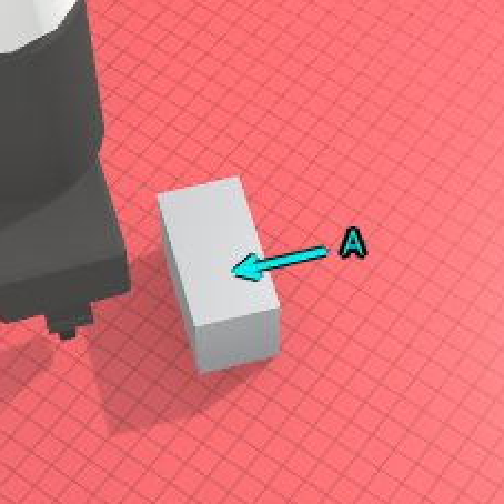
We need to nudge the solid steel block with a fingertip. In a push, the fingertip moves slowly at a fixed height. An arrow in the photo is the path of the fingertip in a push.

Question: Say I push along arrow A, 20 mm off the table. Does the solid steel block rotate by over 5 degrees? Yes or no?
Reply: No
